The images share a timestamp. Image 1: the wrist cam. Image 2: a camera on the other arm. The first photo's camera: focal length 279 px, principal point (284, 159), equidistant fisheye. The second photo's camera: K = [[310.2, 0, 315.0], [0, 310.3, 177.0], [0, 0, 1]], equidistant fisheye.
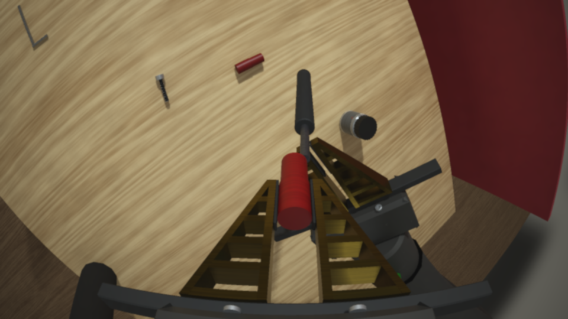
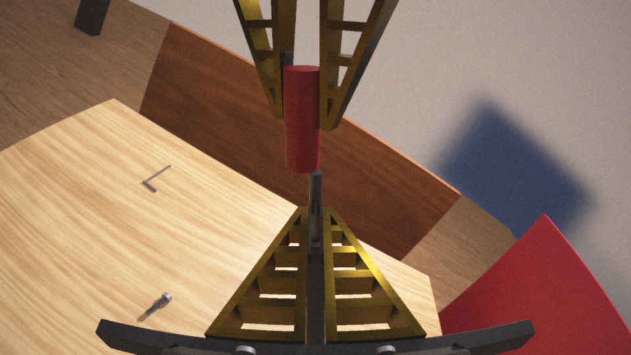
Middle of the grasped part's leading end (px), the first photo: (294, 162)
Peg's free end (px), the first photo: (304, 159)
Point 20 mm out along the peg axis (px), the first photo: (305, 184)
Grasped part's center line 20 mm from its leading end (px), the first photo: (294, 189)
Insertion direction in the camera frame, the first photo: [0.06, -0.58, 0.81]
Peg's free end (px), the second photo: (315, 172)
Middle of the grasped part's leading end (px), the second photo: (302, 166)
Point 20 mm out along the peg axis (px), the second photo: (315, 122)
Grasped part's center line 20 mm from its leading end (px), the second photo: (302, 117)
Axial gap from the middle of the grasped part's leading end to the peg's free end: 2 mm
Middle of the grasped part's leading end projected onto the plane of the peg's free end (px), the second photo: (302, 170)
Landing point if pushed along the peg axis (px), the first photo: (294, 160)
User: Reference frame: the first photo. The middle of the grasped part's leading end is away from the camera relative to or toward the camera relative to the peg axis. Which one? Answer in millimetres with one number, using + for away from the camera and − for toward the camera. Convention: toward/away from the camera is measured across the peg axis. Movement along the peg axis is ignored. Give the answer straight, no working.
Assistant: 1
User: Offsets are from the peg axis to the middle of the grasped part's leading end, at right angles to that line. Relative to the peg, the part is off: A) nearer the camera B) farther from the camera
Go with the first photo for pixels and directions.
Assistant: B
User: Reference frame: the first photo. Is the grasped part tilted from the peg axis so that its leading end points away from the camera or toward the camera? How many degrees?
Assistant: 0°
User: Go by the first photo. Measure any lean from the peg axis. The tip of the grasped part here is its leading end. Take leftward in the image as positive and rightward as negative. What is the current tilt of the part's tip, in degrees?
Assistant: 2°
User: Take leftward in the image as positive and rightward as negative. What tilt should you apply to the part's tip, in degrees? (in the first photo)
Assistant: -2°
